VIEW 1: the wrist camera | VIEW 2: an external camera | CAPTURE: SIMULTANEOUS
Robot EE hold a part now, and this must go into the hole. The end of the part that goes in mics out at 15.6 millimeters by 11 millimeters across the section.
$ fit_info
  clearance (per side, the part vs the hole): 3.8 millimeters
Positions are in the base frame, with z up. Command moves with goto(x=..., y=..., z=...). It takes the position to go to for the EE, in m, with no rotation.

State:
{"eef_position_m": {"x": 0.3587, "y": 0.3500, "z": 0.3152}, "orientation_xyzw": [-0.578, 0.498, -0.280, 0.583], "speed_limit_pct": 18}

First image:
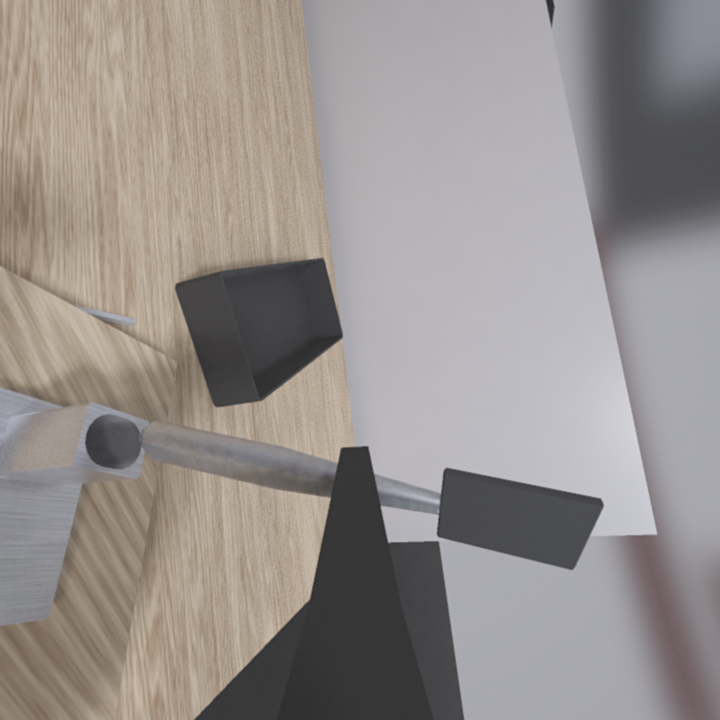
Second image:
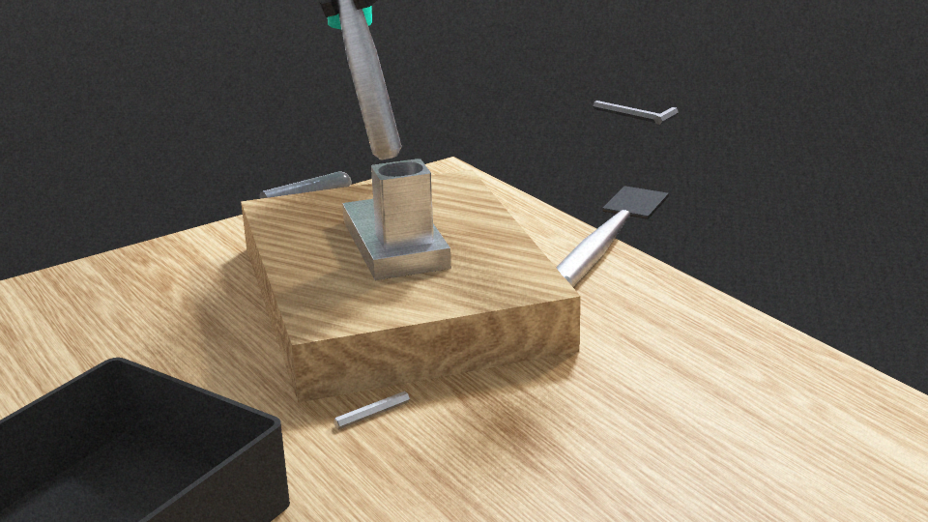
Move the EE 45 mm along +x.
goto(x=0.4037, y=0.3500, z=0.3152)
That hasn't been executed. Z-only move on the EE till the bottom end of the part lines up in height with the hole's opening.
goto(x=0.3587, y=0.3500, z=0.3073)
